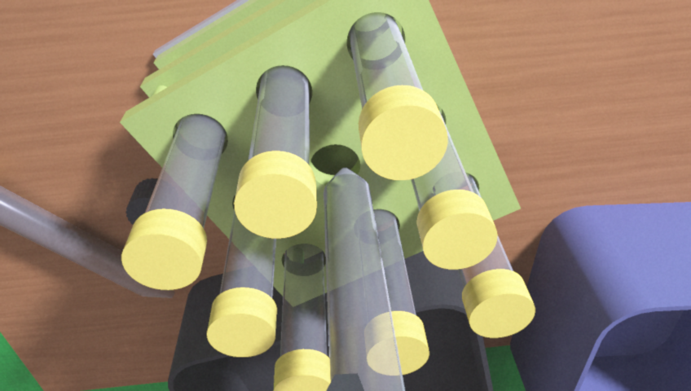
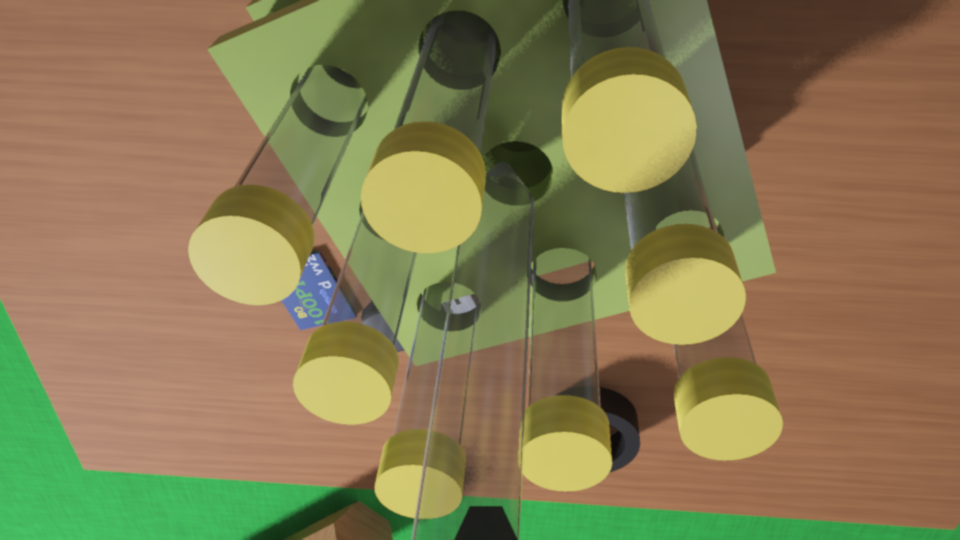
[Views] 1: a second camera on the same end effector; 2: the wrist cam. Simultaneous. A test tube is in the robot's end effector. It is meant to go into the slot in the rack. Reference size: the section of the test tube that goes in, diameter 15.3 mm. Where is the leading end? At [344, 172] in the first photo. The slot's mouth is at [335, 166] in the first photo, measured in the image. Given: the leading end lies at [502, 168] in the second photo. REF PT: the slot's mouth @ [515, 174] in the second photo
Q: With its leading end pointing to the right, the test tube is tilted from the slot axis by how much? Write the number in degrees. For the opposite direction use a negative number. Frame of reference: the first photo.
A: 0
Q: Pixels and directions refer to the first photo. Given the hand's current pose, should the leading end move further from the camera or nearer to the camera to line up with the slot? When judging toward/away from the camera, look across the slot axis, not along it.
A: Nearer
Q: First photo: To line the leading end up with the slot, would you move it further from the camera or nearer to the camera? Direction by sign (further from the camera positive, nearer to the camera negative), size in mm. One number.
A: -2.1
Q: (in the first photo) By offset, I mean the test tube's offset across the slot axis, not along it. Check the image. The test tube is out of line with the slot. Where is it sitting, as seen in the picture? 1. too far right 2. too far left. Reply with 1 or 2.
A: 1
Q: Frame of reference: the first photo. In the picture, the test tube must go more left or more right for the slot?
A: More left
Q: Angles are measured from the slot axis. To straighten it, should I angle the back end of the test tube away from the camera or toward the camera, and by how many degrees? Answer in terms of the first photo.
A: Away from the camera, 4 degrees
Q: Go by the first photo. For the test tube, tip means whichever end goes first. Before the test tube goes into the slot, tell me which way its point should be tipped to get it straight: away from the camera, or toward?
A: Toward
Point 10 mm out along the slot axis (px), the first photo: [336, 182]
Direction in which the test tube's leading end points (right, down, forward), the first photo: [-0.07, -0.55, 0.83]
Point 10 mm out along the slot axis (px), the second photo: [514, 197]
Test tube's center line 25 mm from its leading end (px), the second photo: [495, 237]
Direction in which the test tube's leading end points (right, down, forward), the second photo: [0.07, -0.66, 0.75]
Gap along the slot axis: 1.4 mm
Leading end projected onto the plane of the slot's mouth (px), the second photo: [503, 165]
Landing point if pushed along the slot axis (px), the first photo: [344, 170]
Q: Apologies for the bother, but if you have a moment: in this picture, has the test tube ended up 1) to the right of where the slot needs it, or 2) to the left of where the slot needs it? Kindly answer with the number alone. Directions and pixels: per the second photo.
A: 2
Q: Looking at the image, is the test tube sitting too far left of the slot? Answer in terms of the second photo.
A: Yes
